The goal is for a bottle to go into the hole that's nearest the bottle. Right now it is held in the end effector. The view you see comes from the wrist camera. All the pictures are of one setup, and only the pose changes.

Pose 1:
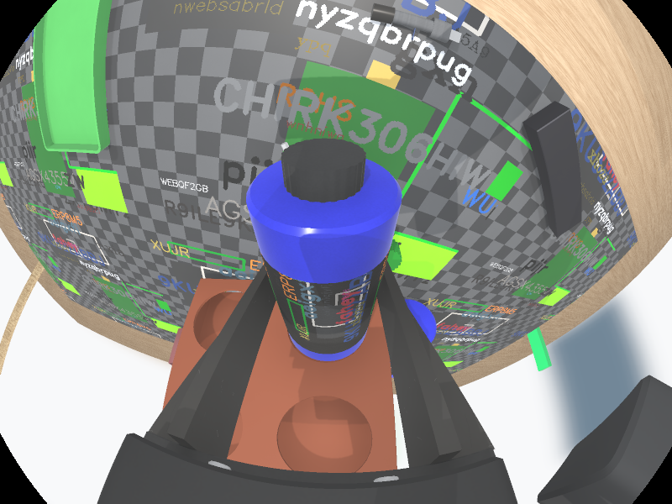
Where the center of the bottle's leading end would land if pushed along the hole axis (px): (327, 325)
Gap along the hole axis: 0.9 mm

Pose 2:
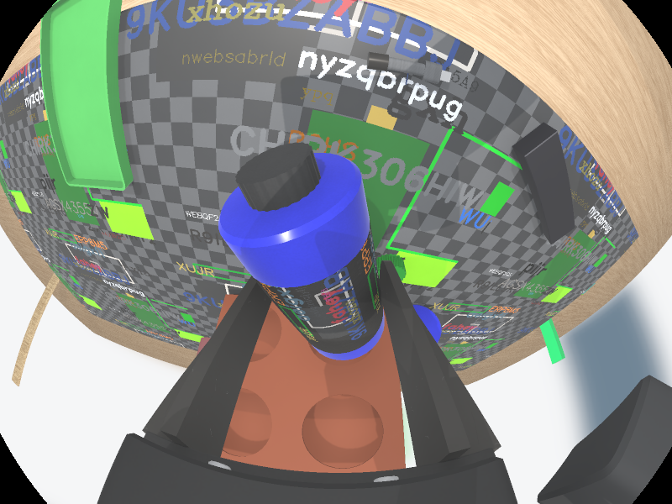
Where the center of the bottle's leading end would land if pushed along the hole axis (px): (346, 337)
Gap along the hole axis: 30.2 mm

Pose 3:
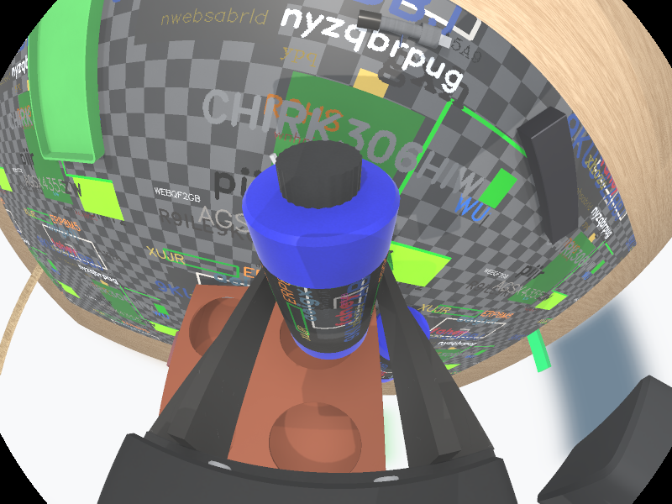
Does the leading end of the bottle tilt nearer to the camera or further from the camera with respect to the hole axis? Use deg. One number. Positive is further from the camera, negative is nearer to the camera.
2
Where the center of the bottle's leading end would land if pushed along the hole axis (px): (329, 325)
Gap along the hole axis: 5.4 mm

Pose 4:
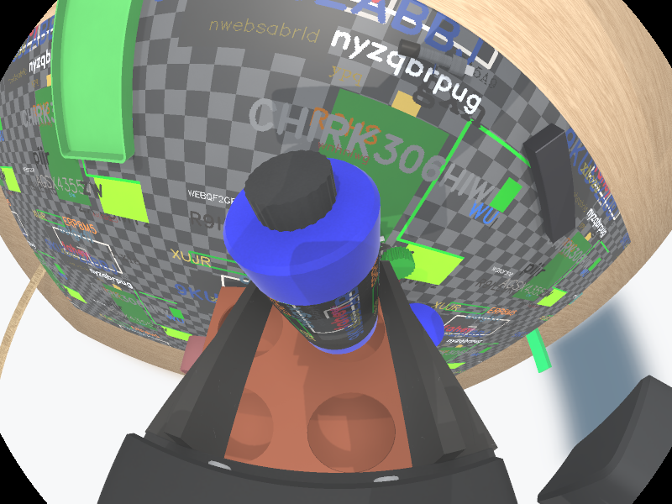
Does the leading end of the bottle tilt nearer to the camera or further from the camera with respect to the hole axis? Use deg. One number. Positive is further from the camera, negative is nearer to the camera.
9
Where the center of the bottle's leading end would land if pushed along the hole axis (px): (339, 326)
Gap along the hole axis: 16.1 mm

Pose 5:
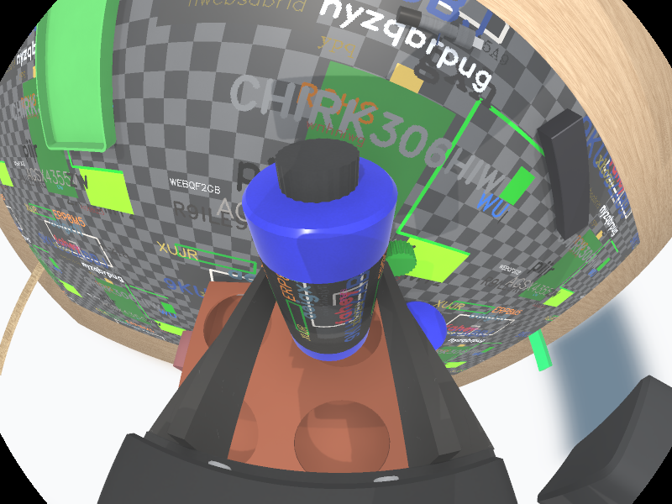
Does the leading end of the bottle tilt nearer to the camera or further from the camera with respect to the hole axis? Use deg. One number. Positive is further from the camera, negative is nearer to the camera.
0
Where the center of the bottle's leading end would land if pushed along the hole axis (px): (329, 325)
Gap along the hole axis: 1.3 mm

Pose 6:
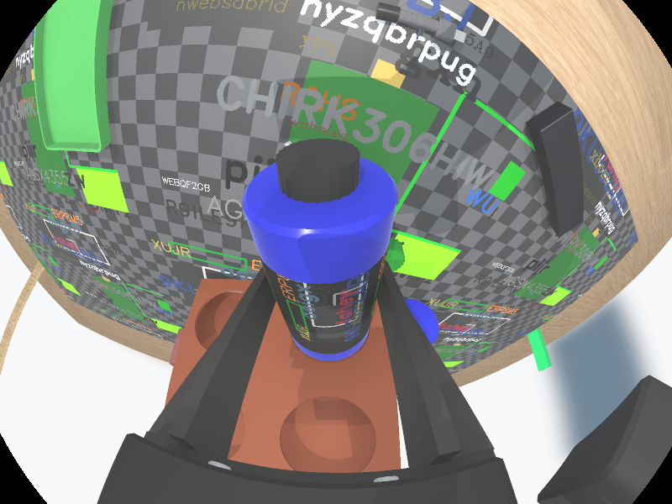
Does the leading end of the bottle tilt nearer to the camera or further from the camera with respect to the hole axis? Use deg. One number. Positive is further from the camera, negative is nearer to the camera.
0
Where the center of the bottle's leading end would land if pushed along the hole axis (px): (329, 324)
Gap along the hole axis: 0.1 mm

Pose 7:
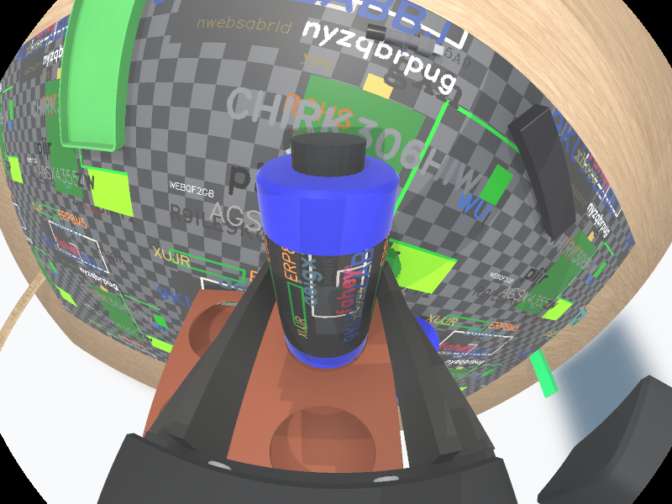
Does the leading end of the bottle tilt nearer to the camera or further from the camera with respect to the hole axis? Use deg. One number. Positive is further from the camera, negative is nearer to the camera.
0
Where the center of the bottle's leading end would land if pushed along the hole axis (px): (326, 334)
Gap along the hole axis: 1.9 mm

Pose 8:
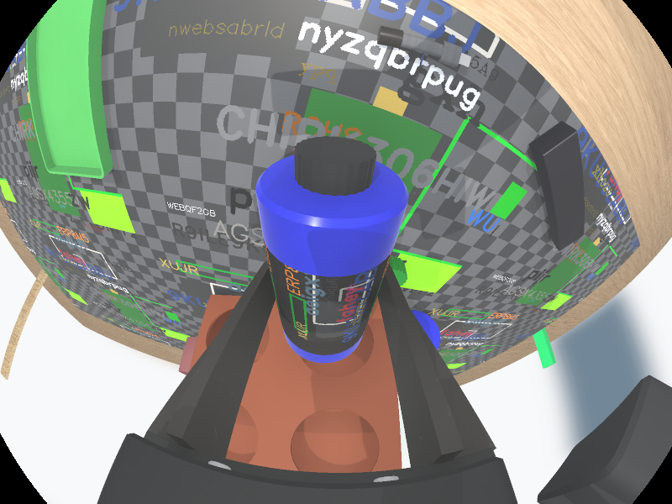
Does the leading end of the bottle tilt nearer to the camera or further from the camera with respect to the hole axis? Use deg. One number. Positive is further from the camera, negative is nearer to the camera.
-2
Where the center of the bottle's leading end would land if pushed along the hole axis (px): (325, 334)
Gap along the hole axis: 16.3 mm
